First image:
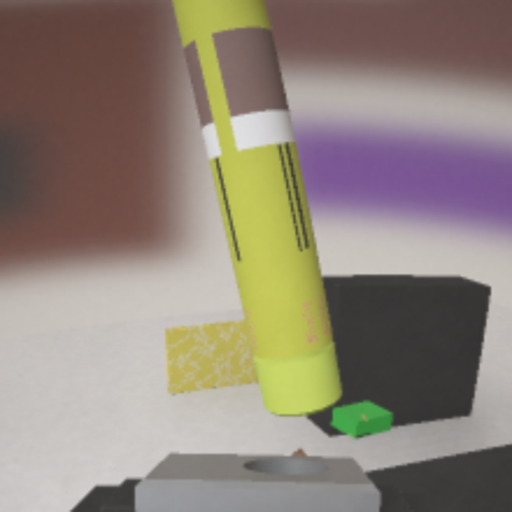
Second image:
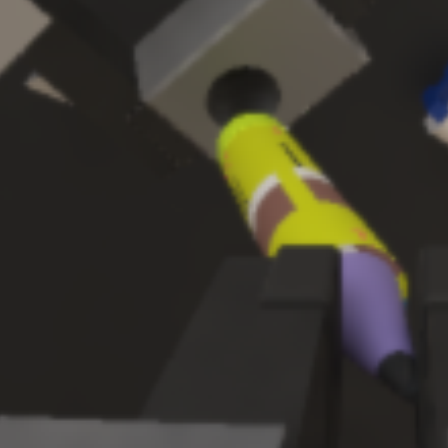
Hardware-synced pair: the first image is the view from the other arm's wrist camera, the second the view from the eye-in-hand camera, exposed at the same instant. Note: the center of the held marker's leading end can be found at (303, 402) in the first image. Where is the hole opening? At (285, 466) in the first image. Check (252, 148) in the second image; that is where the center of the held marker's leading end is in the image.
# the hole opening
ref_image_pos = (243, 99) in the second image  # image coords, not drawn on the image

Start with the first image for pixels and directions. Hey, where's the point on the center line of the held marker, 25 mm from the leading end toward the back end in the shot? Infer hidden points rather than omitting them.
(279, 281)

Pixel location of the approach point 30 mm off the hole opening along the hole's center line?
(290, 313)

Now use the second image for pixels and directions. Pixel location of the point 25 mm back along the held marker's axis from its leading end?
(270, 176)

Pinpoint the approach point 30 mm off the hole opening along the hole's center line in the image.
(266, 174)

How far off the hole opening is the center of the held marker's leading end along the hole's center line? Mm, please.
12 mm

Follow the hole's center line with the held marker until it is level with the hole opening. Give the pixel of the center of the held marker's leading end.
(244, 118)

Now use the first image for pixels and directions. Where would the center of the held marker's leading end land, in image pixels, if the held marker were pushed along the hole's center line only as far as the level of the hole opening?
(301, 463)

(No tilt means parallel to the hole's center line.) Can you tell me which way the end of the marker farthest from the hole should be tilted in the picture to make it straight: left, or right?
Right

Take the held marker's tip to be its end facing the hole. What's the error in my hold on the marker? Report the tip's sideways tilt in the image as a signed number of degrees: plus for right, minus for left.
12°

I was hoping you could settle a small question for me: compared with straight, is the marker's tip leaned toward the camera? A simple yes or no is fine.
No

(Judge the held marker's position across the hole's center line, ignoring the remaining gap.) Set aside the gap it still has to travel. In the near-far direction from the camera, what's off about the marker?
It's too far from the camera.

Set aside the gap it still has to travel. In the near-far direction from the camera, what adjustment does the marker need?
Move it nearer the camera.

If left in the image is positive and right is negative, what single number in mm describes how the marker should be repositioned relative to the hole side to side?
+3 mm

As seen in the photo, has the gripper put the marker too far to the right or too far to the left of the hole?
It has put it too far to the right.
